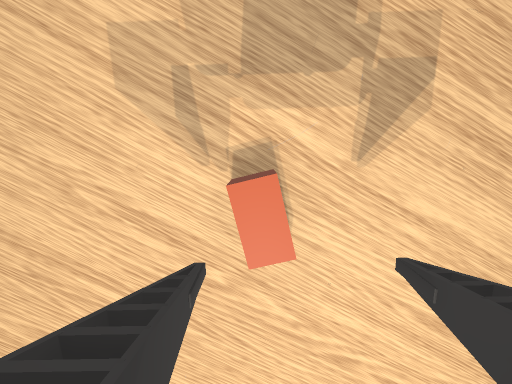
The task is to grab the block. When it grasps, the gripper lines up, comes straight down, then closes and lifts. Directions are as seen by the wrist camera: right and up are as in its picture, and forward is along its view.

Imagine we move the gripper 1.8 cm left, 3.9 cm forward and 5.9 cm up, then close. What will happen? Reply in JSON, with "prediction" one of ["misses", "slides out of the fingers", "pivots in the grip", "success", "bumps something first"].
{"prediction": "misses"}

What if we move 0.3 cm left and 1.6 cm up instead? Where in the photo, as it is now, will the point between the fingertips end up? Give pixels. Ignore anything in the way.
(294, 231)

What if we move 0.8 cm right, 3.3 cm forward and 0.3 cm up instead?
(302, 243)

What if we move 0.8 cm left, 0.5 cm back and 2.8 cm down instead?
(284, 332)

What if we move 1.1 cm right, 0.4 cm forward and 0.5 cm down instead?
(321, 273)

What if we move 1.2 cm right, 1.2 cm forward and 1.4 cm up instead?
(318, 231)
